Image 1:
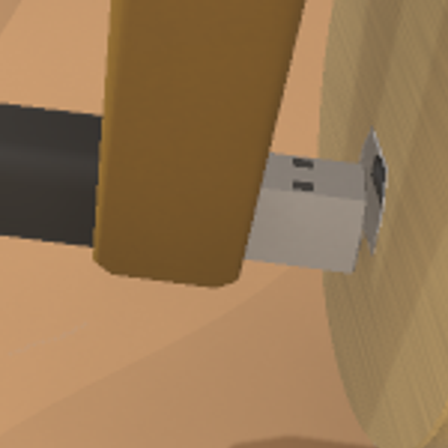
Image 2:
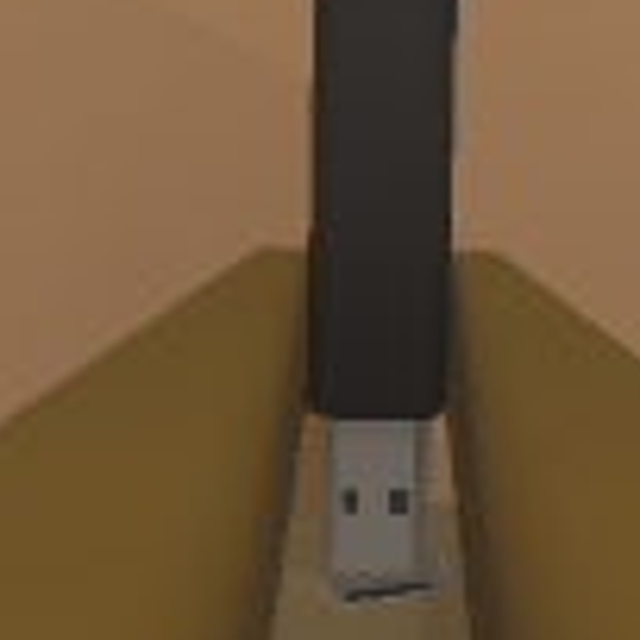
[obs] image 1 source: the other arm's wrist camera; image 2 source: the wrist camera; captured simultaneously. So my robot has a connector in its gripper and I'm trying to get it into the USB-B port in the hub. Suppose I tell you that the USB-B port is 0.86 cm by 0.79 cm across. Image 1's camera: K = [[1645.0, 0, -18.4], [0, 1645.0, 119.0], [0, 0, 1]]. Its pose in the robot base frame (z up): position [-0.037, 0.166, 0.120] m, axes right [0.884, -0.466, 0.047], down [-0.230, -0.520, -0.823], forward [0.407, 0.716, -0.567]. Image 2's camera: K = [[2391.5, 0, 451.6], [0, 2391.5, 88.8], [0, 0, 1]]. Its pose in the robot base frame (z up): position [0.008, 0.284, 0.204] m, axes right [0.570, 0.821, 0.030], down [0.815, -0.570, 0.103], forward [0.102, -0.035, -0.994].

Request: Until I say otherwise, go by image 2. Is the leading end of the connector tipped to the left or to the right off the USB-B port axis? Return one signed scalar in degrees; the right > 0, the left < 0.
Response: -9
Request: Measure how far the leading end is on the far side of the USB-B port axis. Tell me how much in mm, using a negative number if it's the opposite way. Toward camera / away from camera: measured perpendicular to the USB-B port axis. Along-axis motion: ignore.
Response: 2.7
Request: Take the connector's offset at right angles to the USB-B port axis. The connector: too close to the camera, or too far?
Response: Too far
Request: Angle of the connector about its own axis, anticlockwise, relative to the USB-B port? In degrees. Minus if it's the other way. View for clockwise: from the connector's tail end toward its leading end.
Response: 0
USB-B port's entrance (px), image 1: [371, 186]
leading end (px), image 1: [359, 215]
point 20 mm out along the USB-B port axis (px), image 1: [150, 178]
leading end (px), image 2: [372, 562]
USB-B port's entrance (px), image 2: [385, 580]
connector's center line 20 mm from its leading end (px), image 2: [378, 298]
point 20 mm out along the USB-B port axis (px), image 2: [349, 315]
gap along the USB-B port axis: 0.7 mm
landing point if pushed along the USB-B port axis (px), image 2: [373, 571]
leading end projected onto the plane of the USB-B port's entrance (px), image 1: [367, 215]
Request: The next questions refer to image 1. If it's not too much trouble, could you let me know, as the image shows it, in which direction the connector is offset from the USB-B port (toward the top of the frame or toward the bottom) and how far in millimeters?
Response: Toward the bottom of the frame, 2.6 mm
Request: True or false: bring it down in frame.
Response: False
